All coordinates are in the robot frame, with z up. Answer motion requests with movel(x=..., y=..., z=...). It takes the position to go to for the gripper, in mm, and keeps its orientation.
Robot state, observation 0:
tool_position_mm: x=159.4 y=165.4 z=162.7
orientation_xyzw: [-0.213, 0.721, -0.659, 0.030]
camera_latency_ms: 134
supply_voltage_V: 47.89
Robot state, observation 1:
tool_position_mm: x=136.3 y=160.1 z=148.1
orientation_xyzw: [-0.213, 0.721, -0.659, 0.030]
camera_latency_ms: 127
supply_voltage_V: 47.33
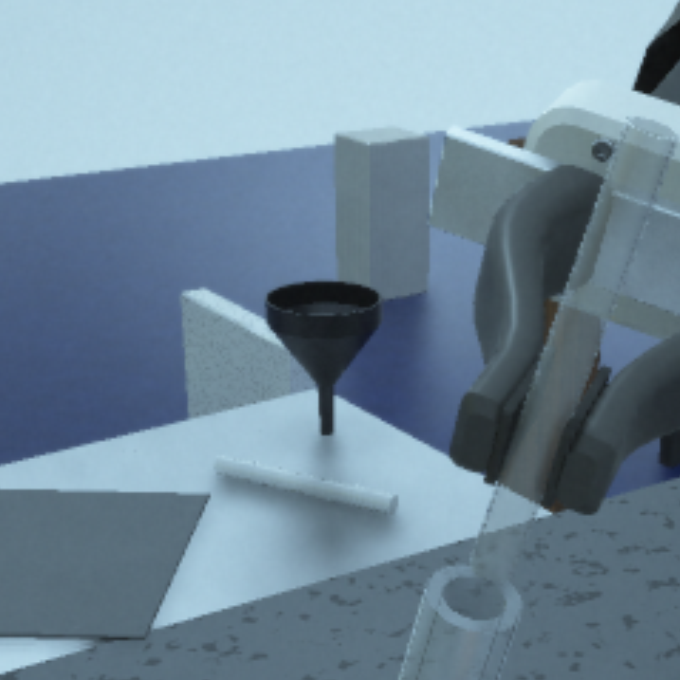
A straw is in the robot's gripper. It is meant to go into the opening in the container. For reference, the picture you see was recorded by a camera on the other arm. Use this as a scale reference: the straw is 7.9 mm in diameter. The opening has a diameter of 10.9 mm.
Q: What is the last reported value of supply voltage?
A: 47.33 V

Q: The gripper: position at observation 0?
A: x=159.4 y=165.4 z=162.7
